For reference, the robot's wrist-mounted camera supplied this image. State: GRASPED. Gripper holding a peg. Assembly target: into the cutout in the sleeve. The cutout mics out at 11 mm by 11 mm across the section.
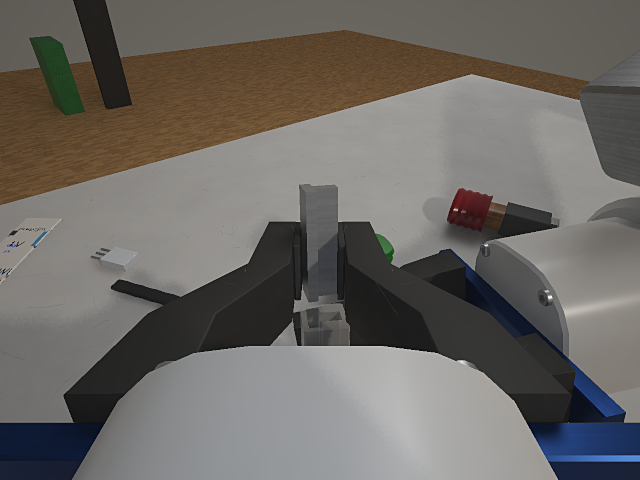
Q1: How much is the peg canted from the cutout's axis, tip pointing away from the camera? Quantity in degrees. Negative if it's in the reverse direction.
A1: -2.5

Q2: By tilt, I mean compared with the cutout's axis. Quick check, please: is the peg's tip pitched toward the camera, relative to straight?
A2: Yes

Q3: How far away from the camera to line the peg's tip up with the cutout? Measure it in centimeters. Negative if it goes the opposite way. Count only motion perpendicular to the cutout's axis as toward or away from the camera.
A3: +0.4
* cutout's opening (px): (324, 316)
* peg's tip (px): (320, 293)
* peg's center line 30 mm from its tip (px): (319, 197)
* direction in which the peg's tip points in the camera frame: [0.01, 0.94, 0.35]
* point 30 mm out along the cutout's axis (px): (323, 231)
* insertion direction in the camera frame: [0.01, 0.92, 0.39]
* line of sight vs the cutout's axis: 55.9 degrees
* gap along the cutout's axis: 1.2 cm
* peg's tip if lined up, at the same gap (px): (323, 285)
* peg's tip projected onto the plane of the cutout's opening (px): (321, 324)
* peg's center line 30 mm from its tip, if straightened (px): (320, 198)
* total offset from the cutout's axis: 0.5 cm
